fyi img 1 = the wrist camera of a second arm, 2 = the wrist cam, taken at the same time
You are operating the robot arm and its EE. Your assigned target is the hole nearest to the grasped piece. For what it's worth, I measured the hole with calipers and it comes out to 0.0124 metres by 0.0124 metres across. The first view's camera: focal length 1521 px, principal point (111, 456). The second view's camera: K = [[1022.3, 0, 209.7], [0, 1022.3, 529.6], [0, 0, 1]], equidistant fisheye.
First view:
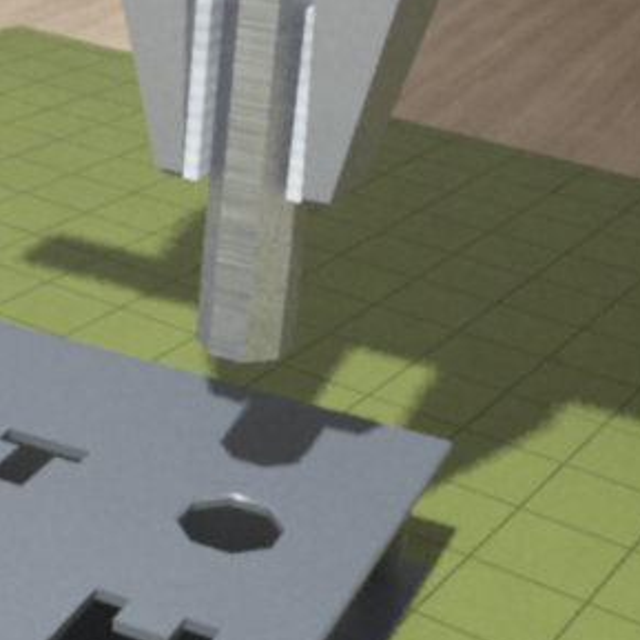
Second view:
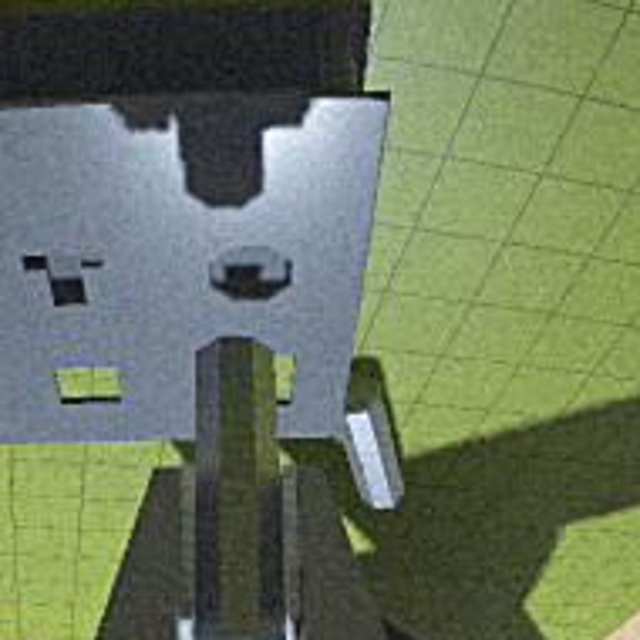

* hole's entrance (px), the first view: (231, 522)
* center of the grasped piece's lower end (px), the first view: (243, 347)
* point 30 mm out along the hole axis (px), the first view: (255, 299)
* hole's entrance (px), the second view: (250, 275)
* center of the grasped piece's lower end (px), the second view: (234, 356)
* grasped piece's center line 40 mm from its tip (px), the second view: (238, 621)
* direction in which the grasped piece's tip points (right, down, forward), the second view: [0.00, -0.88, 0.47]
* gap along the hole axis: 20.6 mm
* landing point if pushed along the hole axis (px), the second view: (231, 249)
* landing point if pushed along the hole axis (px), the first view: (228, 494)
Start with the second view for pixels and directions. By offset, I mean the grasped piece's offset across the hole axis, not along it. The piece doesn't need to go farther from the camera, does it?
Yes, it does.
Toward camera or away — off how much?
6.2 mm toward the camera.
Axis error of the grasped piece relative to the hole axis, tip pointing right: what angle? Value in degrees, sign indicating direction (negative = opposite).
+1
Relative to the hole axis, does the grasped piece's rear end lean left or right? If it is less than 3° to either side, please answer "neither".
neither
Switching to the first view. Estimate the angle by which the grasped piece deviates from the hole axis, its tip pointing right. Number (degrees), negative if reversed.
0
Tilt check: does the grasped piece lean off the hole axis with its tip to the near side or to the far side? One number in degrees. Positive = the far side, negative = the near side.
-1
